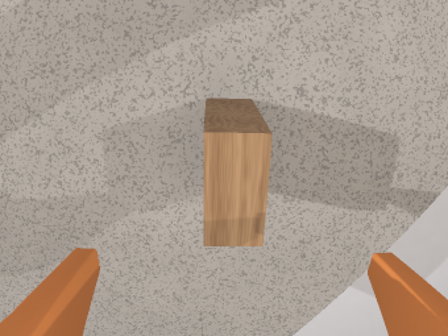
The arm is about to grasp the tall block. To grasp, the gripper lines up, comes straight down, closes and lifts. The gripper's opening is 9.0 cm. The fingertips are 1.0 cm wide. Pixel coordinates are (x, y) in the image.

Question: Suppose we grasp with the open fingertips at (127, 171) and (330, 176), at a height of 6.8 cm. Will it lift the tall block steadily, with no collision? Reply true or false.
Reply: true
